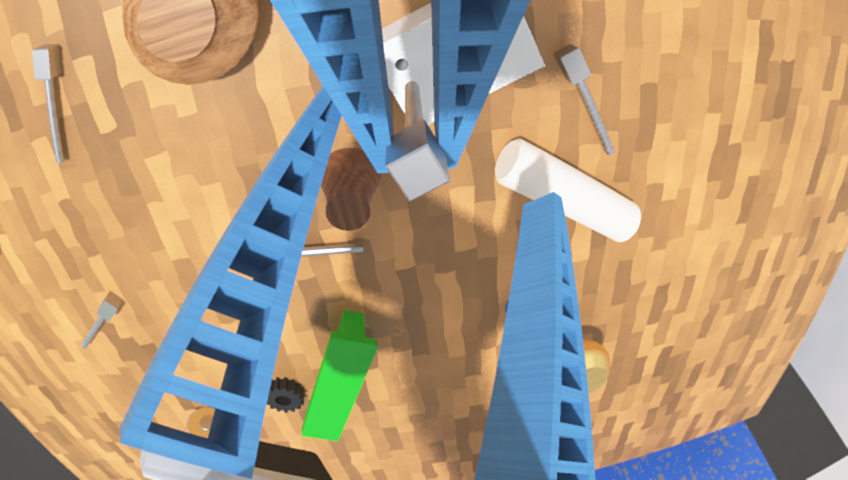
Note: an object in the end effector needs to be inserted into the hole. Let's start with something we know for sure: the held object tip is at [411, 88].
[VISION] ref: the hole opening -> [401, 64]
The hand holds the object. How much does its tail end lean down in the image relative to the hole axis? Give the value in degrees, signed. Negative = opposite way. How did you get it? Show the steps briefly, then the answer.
Tip at [411, 88]
50 mm back along its center line: [416, 148]
If it were straight, that would be at [429, 147]
The difference has a component of 0.0 px down in the image
At about 3.69 px/mm, that's 0.0 / 3.69 = 0.0 mm
Its tail end leans asin(0.0 / 50) = 0° that way
Final answer: 0
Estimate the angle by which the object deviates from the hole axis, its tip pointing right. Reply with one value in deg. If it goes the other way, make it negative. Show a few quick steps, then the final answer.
Tip at [411, 88]
50 mm back along its center line: [416, 148]
If it were straight, that would be at [429, 147]
The difference has a component of 13.7 px left
At about 4.06 px/mm, that's 13.7 / 4.06 = 3.4 mm
Its tail end leans asin(3.4 / 50) = 4° that way, so its tip points right
Final answer: 4
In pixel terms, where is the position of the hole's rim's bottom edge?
[401, 71]
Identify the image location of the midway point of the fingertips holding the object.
[415, 147]
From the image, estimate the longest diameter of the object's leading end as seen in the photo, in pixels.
15
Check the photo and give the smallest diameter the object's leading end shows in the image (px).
14
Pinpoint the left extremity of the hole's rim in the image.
[394, 64]
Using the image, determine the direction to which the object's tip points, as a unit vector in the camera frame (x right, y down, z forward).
[-0.05, -0.57, 0.82]
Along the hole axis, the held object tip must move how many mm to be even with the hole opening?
Hard to tell when looking along the axis: probably 13 to 33 mm. A side view would help.
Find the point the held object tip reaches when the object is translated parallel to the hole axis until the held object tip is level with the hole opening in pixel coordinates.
[405, 66]
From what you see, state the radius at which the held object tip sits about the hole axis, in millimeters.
1.5
